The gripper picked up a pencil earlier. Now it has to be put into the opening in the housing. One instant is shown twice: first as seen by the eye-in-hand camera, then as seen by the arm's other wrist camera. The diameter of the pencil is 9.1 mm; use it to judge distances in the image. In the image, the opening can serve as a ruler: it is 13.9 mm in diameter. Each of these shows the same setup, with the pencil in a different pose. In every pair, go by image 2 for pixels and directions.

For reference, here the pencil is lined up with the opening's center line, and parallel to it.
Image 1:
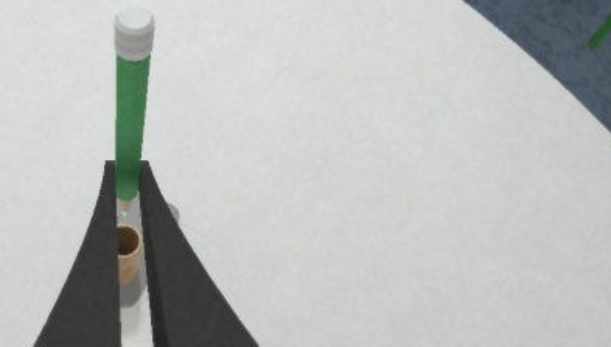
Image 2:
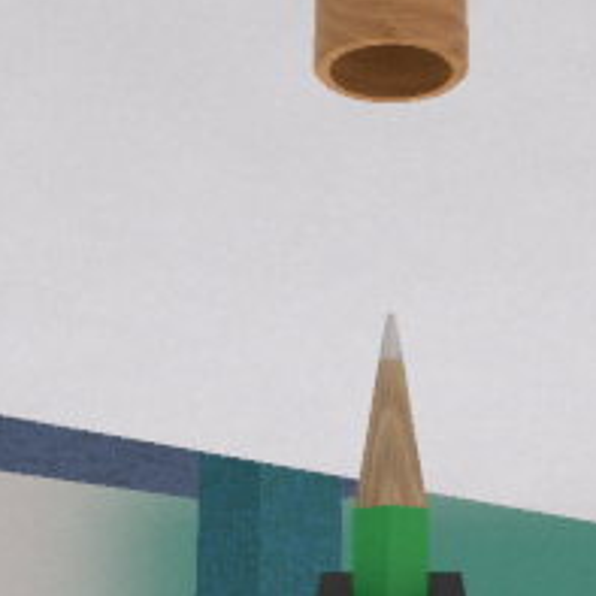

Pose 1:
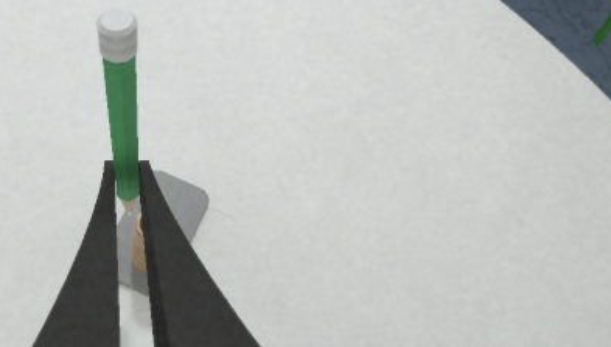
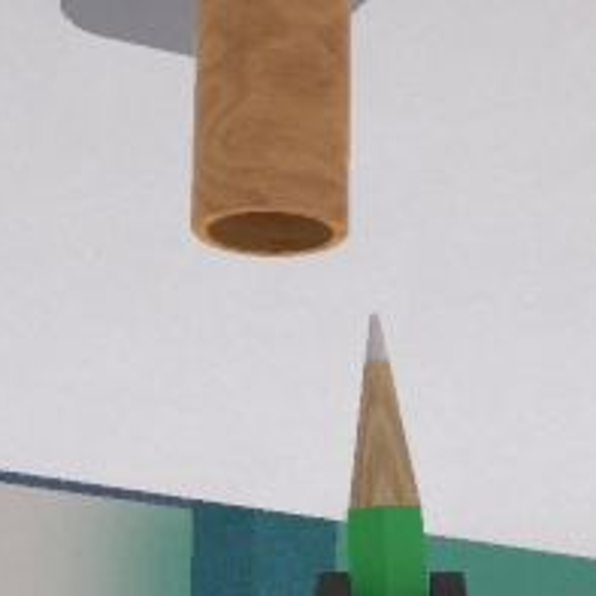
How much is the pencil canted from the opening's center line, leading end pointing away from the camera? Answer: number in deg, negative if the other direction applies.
0
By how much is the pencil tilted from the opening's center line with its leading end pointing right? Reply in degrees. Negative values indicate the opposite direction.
-3
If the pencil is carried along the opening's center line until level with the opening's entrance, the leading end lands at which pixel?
(374, 234)
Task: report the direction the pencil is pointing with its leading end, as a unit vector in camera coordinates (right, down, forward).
[-0.06, -0.98, 0.20]
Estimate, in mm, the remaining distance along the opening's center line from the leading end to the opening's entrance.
9 mm

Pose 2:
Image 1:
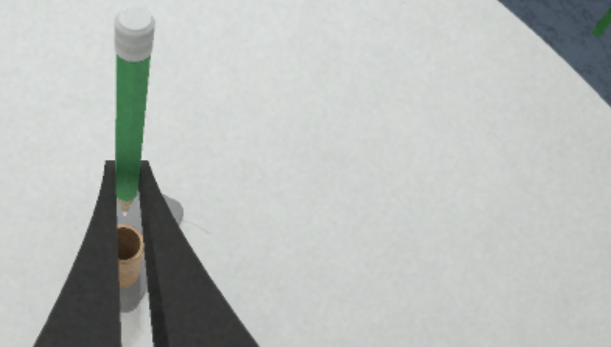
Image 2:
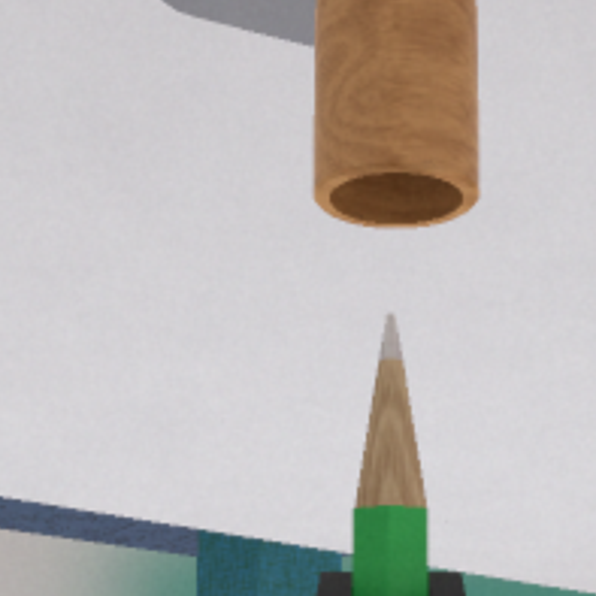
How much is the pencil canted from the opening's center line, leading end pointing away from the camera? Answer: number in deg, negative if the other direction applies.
-2
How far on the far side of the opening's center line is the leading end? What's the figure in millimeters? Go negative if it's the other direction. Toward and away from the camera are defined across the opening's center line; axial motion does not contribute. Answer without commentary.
+9
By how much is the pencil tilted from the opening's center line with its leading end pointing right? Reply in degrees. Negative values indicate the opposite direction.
0
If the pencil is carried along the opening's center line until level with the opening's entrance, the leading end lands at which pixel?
(390, 229)
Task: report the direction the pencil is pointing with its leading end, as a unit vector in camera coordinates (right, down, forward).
[0.00, -0.98, 0.20]
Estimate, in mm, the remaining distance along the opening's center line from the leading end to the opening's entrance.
10 mm

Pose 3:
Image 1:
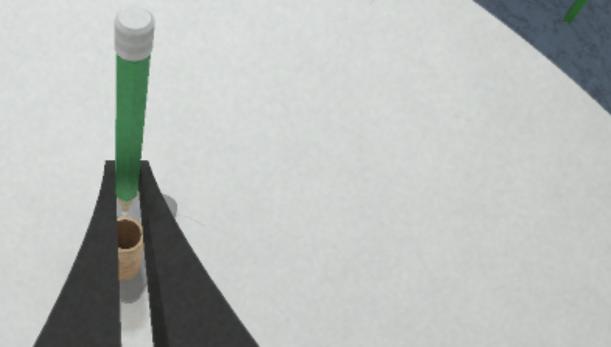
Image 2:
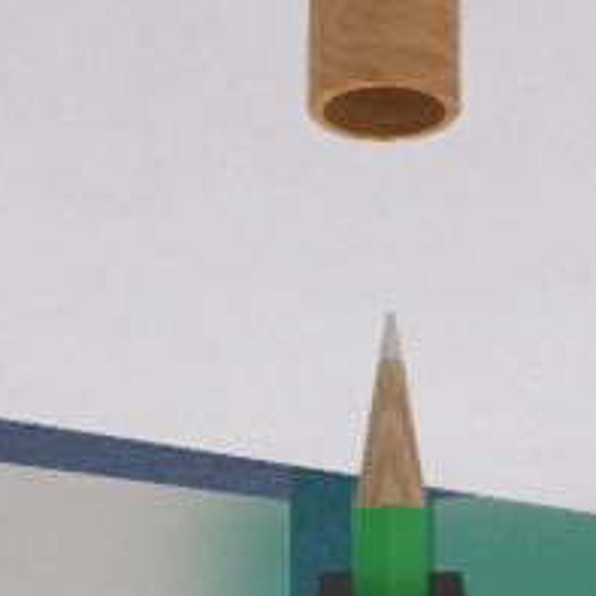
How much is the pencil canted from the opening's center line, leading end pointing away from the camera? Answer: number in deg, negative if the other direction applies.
0
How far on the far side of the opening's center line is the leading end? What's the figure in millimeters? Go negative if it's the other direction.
-1
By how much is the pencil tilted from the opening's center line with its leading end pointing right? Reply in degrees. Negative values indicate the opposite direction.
0
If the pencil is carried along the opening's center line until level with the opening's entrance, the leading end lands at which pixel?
(390, 108)
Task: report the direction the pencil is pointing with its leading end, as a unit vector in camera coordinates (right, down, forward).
[0.00, -0.98, 0.20]
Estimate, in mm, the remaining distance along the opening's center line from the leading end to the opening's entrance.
24 mm

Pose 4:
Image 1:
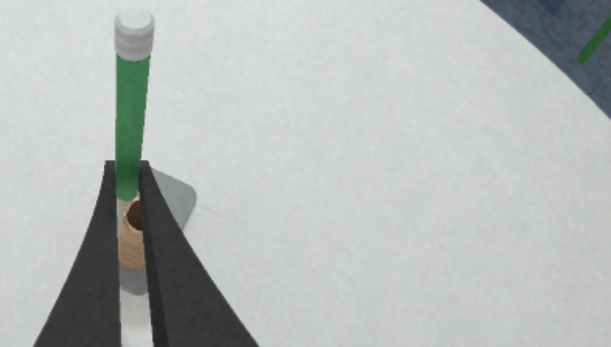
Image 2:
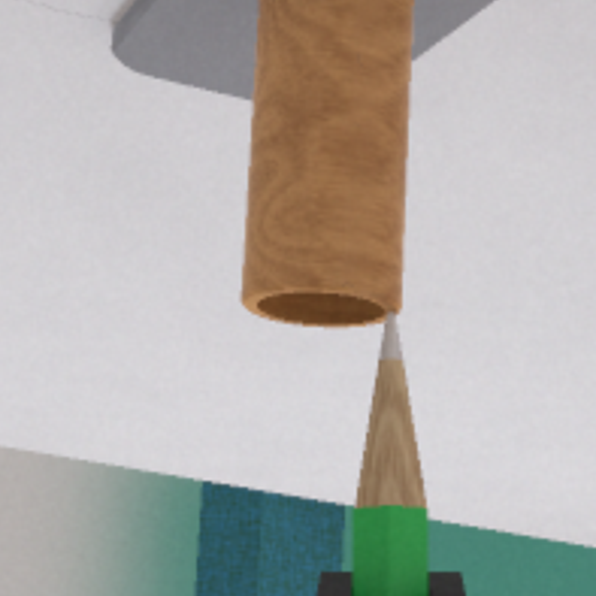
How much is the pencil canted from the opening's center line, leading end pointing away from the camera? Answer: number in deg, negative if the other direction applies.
+1
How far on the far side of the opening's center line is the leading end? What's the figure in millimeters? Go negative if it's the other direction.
0
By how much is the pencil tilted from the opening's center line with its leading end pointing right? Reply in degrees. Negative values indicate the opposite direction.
-2
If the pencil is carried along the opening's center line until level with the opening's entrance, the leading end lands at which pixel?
(391, 311)
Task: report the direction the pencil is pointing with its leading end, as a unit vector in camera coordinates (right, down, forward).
[0.00, -0.98, 0.20]
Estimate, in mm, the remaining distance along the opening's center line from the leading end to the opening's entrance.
0 mm

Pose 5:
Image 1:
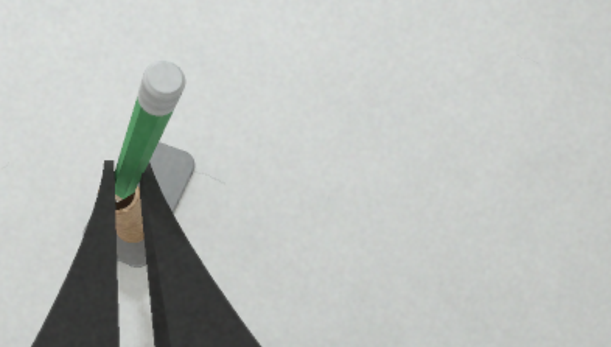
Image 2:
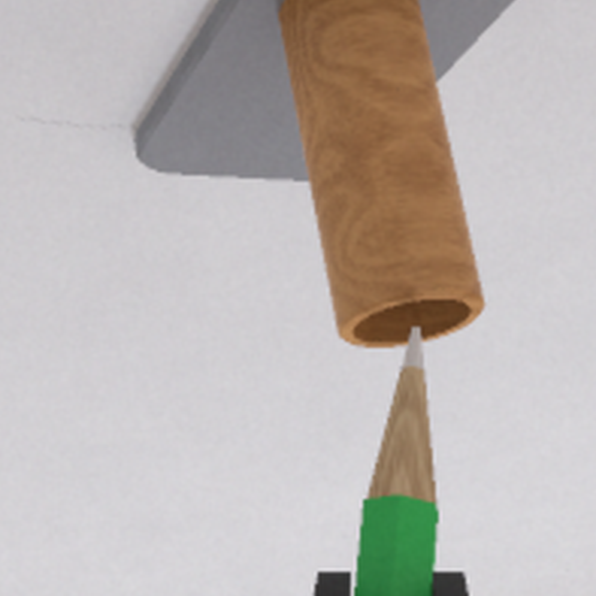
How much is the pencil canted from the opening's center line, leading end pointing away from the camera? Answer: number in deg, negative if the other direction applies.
+9
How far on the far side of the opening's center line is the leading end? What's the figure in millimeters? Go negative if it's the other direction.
-4
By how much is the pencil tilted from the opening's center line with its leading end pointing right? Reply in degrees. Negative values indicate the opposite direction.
+15
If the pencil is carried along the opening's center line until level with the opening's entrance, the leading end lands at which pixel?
(412, 310)
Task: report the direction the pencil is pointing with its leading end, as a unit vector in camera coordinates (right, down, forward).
[0.08, -0.92, 0.39]
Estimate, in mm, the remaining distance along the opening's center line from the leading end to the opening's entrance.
2 mm
